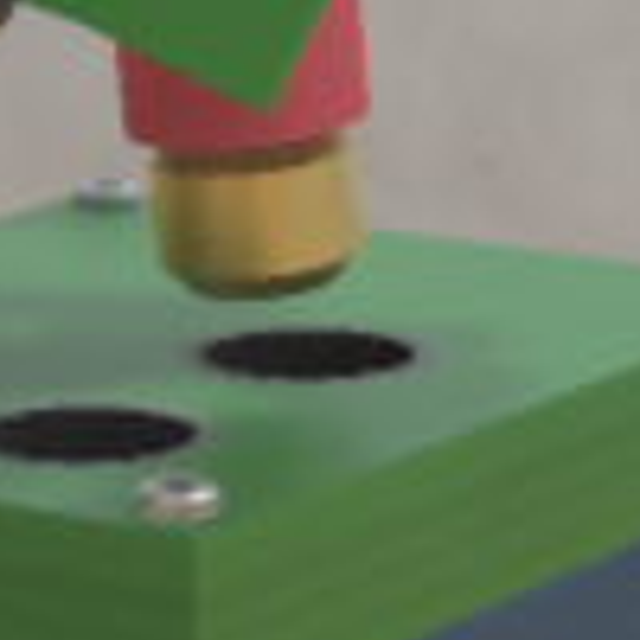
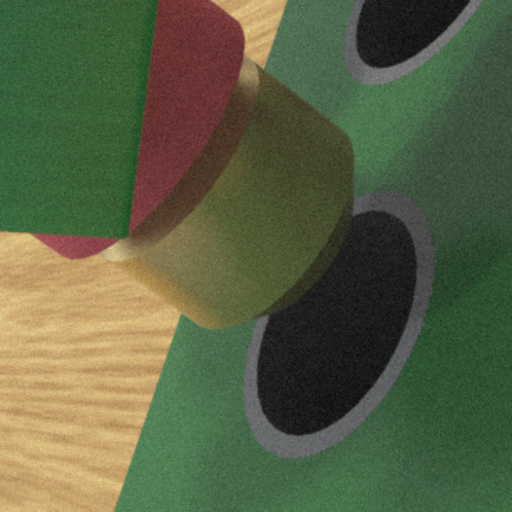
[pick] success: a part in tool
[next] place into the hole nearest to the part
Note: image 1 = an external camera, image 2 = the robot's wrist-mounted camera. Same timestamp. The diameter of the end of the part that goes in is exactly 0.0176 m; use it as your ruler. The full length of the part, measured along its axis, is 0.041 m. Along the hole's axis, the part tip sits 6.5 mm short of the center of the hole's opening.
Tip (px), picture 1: (265, 281)
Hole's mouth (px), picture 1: (308, 354)
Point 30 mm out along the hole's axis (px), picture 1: (308, 3)
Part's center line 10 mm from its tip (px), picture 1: (252, 166)
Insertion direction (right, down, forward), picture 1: [0.01, 0.97, 0.26]
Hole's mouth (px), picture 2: (332, 319)
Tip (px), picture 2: (291, 242)
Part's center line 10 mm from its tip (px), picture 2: (187, 165)
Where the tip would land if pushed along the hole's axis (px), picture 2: (362, 283)
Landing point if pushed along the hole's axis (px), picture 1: (265, 356)

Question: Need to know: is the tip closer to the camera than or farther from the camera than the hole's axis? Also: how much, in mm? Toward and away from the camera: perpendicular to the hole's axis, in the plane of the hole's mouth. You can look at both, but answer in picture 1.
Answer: 0.7 mm closer

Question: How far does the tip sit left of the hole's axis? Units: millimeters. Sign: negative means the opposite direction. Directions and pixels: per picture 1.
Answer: +3.6

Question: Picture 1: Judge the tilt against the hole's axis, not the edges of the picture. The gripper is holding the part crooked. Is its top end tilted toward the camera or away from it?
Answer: toward

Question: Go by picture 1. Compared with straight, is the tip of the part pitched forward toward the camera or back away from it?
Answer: The tip is pitched back away from the camera.

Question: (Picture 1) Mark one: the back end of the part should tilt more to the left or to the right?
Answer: right

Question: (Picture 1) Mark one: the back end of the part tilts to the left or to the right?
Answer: left

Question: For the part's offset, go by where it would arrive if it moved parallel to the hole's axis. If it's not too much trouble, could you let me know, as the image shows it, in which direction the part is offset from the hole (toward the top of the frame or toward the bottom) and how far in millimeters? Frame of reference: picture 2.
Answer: Toward the top of the frame, 3.4 mm

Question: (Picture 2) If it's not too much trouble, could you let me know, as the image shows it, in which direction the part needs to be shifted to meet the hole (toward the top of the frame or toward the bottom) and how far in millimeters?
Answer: Toward the bottom of the frame, 3.4 mm

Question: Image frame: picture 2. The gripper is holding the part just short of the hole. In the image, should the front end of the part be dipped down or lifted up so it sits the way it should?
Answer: up

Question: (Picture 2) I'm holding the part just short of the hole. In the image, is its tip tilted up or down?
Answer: Down

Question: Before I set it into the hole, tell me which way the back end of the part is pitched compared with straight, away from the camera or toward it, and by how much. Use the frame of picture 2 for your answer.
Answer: Toward the camera by 2°
